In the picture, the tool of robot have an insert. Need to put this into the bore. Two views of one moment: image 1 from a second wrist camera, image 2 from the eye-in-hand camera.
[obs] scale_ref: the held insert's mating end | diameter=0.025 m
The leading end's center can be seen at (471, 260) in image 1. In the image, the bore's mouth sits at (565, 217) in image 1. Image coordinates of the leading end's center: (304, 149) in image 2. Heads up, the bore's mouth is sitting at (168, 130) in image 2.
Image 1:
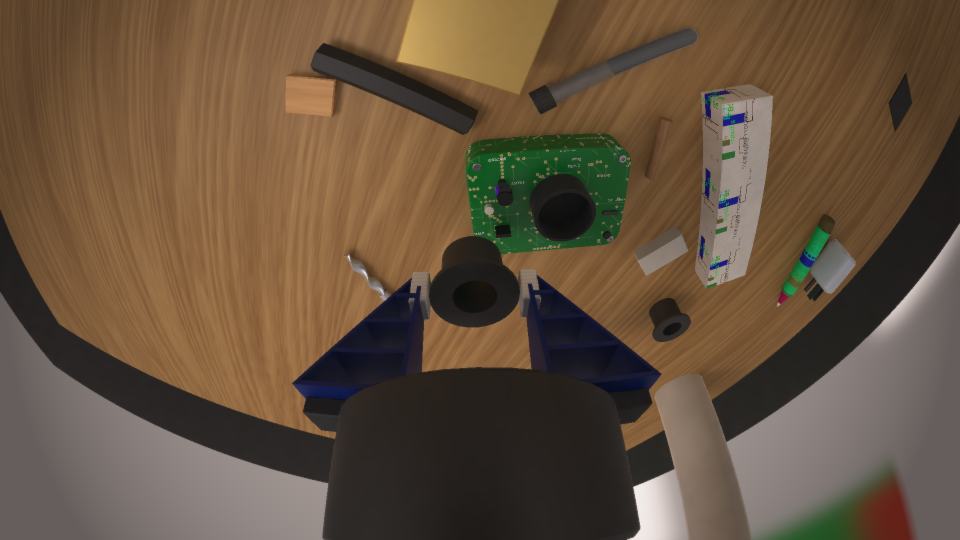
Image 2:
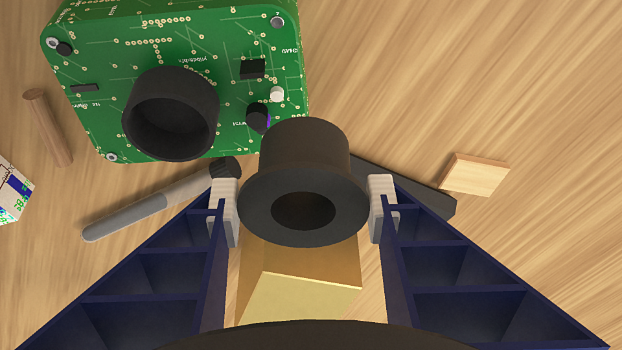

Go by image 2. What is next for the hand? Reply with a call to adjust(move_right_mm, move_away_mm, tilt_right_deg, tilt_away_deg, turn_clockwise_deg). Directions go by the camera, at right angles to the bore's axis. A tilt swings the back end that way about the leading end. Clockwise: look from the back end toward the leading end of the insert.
adjust(-40.6, 17.6, 1, -4, 0)
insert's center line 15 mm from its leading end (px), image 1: (473, 284)
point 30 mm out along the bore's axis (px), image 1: (583, 260)
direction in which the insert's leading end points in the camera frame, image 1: [-0.07, -0.63, 0.77]
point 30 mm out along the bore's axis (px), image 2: (149, 201)
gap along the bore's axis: 0.0189 m
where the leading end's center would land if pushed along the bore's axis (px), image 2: (304, 107)
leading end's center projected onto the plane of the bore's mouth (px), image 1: (470, 233)
